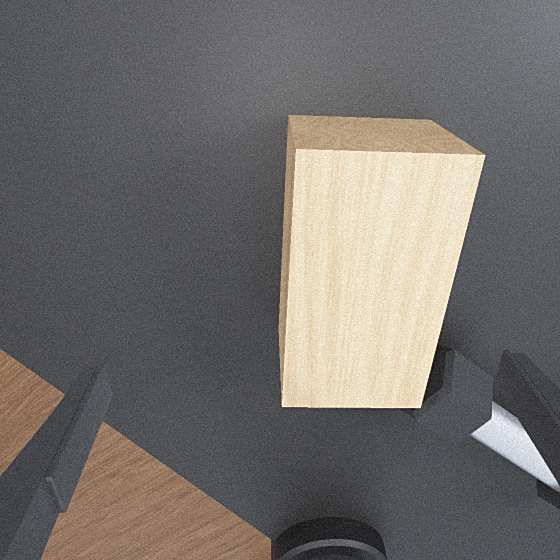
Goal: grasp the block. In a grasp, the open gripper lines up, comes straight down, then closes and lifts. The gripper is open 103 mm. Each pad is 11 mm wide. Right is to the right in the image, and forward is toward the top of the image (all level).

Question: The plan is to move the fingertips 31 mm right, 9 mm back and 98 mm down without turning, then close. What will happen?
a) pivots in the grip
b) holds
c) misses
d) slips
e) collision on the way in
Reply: b

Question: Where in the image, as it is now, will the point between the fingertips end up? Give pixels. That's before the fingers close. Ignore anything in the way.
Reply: (355, 244)

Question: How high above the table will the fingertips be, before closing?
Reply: 21 mm

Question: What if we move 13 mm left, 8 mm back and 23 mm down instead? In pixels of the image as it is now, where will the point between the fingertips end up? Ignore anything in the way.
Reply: (256, 345)

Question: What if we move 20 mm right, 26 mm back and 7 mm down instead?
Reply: (366, 420)
